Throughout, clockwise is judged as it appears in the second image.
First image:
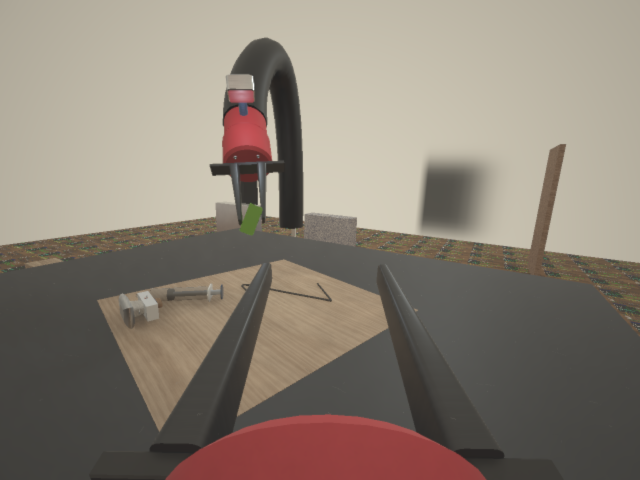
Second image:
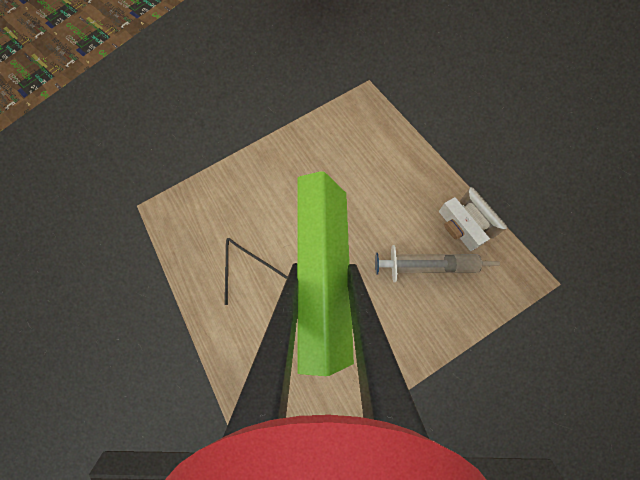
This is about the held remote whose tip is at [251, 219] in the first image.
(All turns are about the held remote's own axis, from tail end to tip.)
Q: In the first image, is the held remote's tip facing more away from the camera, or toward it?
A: toward

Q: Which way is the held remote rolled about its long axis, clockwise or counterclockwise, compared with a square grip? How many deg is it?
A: counterclockwise, 26°

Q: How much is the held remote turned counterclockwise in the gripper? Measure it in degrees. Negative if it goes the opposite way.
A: 26
